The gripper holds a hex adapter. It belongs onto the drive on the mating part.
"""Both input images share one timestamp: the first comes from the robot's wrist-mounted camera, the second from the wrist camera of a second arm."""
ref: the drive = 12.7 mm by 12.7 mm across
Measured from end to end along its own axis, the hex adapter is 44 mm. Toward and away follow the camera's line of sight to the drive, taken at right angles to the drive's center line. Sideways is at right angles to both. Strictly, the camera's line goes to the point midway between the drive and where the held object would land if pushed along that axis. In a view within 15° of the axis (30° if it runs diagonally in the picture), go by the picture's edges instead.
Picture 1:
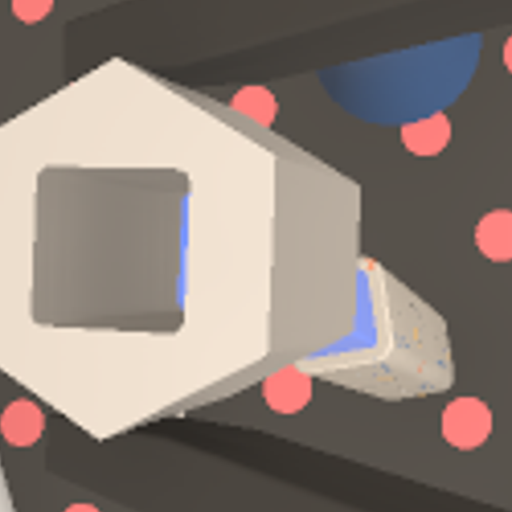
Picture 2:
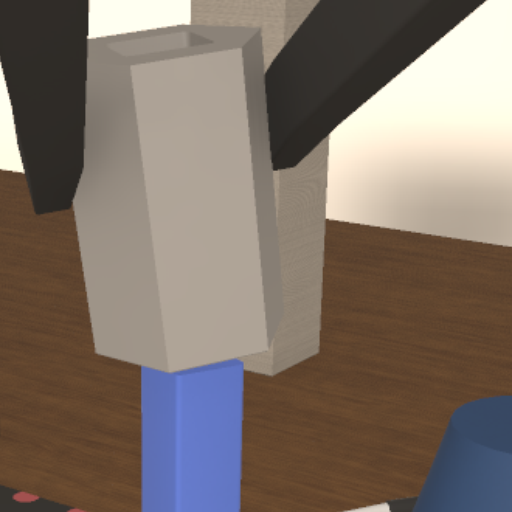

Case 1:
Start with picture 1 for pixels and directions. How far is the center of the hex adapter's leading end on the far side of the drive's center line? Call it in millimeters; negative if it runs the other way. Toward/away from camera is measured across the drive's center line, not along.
-6.4

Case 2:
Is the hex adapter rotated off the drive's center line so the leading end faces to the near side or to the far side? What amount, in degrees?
5° to the far side

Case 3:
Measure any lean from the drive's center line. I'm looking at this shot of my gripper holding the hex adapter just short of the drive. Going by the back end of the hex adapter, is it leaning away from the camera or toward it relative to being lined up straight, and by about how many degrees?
Toward the camera, 5°

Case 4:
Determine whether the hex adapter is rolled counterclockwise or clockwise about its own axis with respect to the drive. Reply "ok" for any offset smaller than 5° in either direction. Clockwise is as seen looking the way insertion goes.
clockwise
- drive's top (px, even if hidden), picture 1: [201, 242]
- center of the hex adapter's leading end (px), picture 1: [237, 254]
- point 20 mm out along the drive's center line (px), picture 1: [145, 212]
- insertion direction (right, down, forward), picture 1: [0.46, 0.18, 0.87]
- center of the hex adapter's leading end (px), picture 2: [192, 333]
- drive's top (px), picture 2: [192, 358]
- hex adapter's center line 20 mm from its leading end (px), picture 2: [177, 209]
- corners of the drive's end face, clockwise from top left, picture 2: [139, 353], [205, 342], [246, 363], [177, 375]
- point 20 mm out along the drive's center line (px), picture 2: [193, 237]
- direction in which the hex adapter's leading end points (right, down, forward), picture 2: [0.10, 0.89, 0.45]
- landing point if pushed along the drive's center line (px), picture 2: [191, 371]
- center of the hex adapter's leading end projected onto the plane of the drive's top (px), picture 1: [251, 262]

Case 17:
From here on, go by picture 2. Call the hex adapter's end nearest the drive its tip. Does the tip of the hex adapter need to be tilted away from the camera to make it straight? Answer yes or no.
no

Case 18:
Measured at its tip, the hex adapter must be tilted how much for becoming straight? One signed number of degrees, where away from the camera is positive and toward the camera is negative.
-4°

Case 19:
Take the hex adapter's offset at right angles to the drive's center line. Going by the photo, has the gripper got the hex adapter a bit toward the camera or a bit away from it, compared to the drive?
A bit toward the camera, 6.5 mm.

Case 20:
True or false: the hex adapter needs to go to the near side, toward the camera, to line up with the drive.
False
